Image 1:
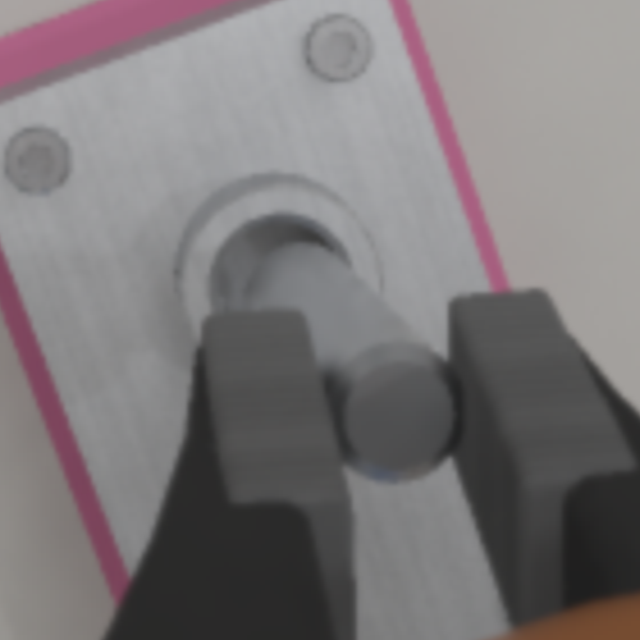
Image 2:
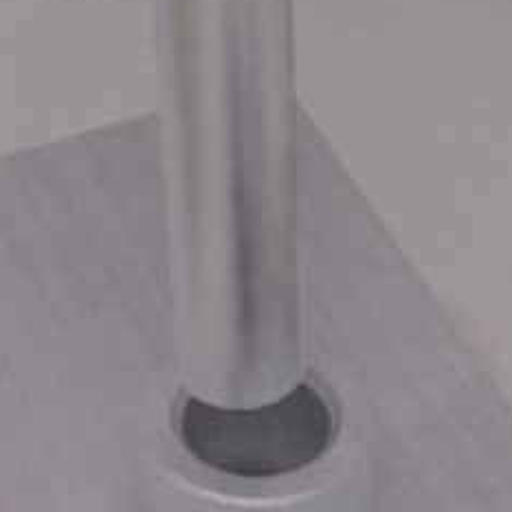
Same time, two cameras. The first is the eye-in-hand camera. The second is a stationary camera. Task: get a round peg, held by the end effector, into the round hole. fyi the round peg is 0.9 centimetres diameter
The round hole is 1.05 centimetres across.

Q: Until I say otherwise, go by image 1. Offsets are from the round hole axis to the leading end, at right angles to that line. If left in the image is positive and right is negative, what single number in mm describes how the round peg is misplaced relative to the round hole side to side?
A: -1.0 mm
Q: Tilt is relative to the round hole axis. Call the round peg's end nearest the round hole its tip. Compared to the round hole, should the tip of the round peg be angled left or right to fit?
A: Right.
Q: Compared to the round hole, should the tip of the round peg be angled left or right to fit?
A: Right.
